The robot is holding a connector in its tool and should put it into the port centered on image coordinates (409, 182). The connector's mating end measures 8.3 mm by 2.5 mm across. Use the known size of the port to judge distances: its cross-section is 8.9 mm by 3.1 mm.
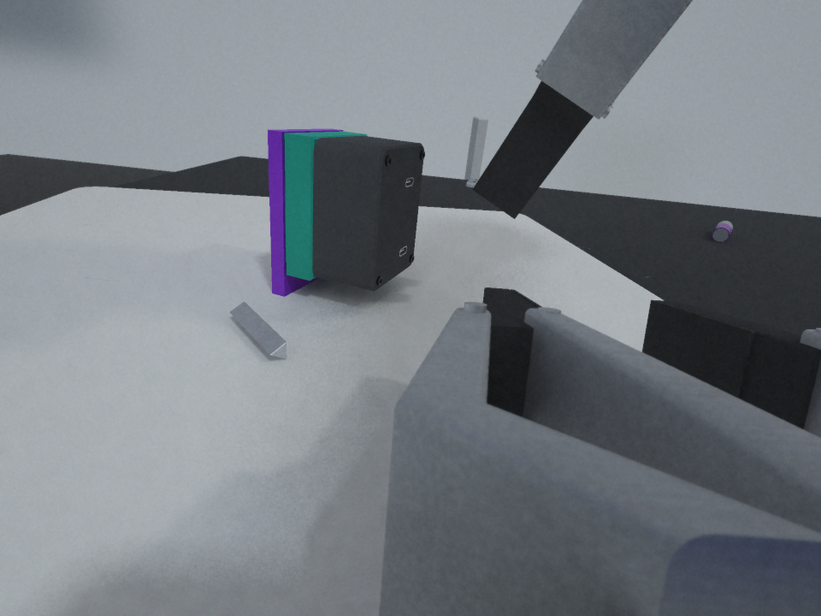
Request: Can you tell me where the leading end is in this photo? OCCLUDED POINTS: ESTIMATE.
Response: (468, 182)

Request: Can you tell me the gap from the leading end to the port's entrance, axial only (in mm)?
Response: 25.5 mm

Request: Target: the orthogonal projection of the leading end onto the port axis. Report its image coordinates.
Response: (459, 190)

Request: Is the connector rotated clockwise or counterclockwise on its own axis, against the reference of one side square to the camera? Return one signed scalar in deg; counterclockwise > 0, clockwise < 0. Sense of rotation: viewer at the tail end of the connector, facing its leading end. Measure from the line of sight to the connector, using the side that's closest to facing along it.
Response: +17

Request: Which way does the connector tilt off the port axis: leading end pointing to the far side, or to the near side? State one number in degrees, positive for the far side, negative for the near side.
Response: 0

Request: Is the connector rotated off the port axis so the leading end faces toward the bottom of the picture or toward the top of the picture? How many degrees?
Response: 0°

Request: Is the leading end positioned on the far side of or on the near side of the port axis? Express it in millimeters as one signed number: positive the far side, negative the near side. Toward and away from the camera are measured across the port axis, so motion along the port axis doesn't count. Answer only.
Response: +14.1

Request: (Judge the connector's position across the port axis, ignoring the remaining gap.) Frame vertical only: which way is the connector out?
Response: Toward the top

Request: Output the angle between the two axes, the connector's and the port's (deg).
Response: 0°

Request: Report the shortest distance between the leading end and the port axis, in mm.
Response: 14.7 mm
